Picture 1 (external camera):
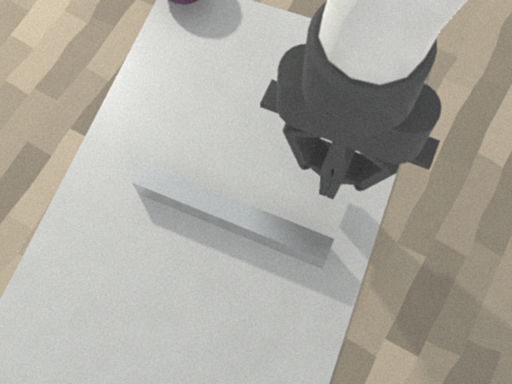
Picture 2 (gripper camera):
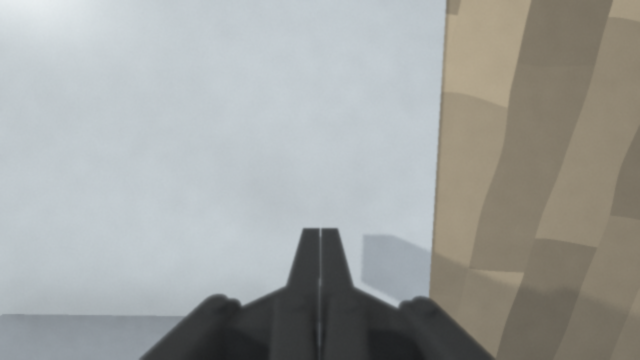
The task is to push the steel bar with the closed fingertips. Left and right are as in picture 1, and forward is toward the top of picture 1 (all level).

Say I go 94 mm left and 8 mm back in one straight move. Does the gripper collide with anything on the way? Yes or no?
Yes
